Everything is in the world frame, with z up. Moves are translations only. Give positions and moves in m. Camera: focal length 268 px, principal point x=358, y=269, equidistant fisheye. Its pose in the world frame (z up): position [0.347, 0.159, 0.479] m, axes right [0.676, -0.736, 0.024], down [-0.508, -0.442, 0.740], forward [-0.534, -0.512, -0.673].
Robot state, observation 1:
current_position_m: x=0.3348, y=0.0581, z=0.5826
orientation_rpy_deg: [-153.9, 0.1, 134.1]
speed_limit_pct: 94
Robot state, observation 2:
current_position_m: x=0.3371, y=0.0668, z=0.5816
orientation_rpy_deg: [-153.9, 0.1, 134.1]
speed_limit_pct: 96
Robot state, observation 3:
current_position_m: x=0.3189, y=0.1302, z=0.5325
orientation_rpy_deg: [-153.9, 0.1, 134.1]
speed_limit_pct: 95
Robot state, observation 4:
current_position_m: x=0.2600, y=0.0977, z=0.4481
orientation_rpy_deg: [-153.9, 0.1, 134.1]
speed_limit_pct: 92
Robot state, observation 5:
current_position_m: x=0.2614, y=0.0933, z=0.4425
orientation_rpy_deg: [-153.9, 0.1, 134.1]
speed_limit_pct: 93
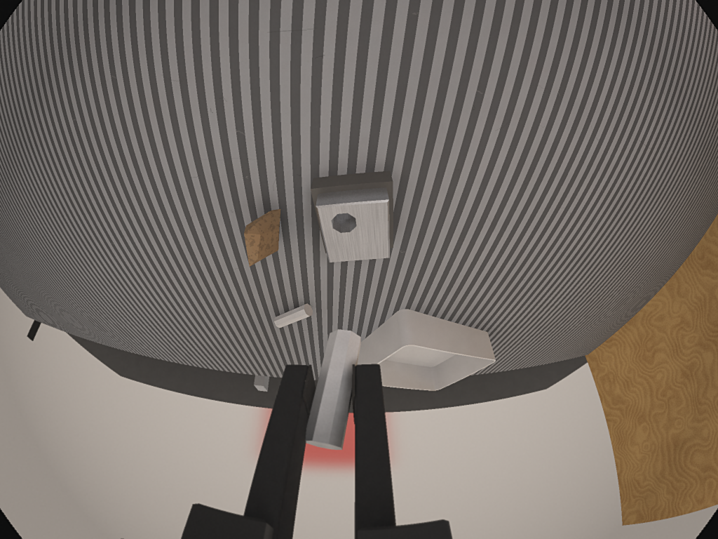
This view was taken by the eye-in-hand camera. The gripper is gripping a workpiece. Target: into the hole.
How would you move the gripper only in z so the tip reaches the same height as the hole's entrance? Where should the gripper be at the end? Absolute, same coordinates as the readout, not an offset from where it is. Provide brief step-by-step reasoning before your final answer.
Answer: Now at x=0.2614, y=0.0933, z=0.4425
Move by x=0.0000, y=0.0000, z=-0.0814
x: 0.2614 + 0.0000 = 0.2614
y: 0.0933 + 0.0000 = 0.0933
z: 0.4425 - 0.0814 = 0.3611
Answer: x=0.2614, y=0.0933, z=0.3611
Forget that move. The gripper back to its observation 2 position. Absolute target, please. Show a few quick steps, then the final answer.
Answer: Now at x=0.2614, y=0.0933, z=0.4425
Move by x=0.0757, y=-0.0265, z=0.1391
x: 0.2614 + 0.0757 = 0.3371
y: 0.0933 - 0.0265 = 0.0668
z: 0.4425 + 0.1391 = 0.5816
Answer: x=0.3371, y=0.0668, z=0.5816
